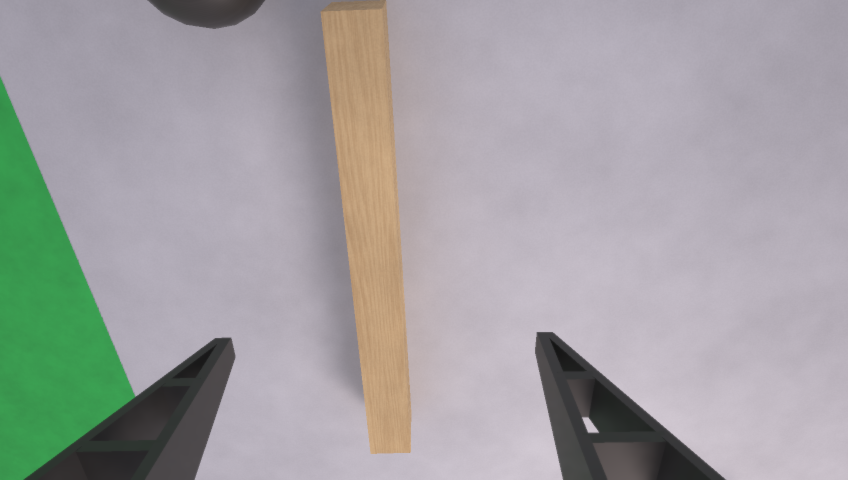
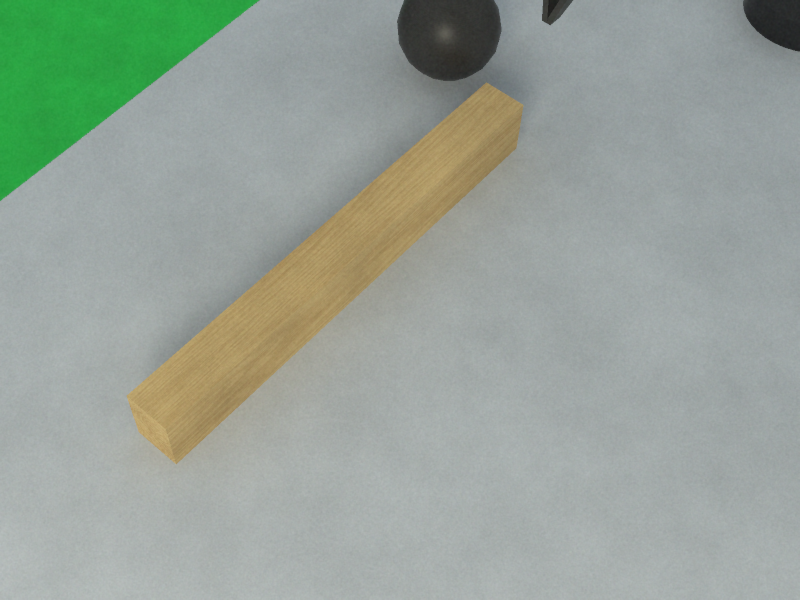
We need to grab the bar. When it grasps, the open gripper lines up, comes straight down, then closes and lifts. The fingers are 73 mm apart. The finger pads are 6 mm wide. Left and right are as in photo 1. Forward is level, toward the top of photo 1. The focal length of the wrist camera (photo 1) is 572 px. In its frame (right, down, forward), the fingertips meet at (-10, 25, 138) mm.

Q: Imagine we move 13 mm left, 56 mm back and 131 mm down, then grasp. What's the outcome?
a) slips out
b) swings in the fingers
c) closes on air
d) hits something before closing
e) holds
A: e

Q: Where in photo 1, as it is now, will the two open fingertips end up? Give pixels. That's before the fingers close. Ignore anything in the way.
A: (301, 266) and (450, 264)

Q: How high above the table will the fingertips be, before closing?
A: 23 mm

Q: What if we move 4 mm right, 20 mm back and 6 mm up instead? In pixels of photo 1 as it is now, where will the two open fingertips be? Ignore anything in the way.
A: (257, 423) and (550, 418)

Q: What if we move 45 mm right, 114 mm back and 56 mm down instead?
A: (419, 473) and (592, 470)

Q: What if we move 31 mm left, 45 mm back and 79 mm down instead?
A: (229, 309) and (411, 305)

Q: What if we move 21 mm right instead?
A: (321, 346) and (623, 341)

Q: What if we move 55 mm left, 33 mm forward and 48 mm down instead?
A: (72, 150) and (326, 145)

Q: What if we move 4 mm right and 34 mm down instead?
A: (278, 273) and (527, 269)

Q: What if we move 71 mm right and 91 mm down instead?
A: (486, 192) and (677, 189)
